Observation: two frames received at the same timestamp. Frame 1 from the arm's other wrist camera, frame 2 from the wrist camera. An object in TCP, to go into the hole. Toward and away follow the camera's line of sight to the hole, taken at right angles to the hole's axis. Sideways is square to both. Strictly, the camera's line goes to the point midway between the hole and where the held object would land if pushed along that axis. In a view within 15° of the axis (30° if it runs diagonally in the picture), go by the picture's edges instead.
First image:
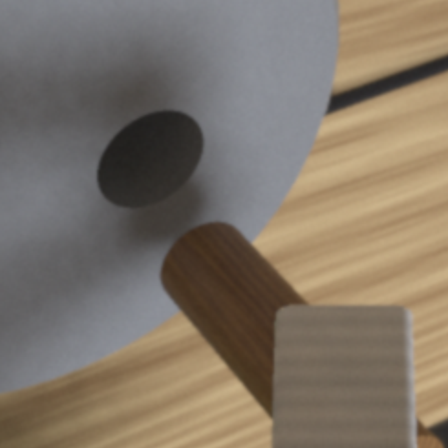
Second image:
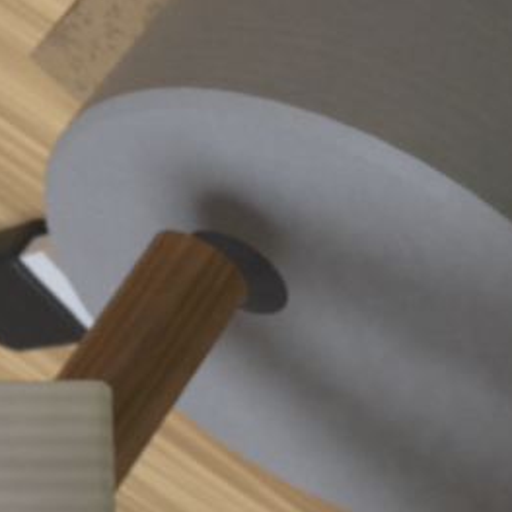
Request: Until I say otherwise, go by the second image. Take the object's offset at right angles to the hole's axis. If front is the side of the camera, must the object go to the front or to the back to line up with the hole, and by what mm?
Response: To the back, 9.7 mm.

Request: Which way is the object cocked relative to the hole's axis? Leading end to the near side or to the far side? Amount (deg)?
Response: Near side, 6°

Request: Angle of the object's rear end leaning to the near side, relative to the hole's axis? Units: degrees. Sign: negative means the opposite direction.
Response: -6
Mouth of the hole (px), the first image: (151, 160)
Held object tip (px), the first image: (203, 262)
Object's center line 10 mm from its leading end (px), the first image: (251, 315)
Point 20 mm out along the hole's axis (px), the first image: (250, 282)
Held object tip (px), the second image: (200, 266)
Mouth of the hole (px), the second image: (234, 273)
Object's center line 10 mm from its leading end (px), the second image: (142, 350)
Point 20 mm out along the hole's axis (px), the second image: (130, 423)
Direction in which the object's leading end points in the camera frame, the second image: [0.56, -0.79, 0.26]
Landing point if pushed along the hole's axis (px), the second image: (237, 213)
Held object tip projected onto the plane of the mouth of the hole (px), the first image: (172, 223)
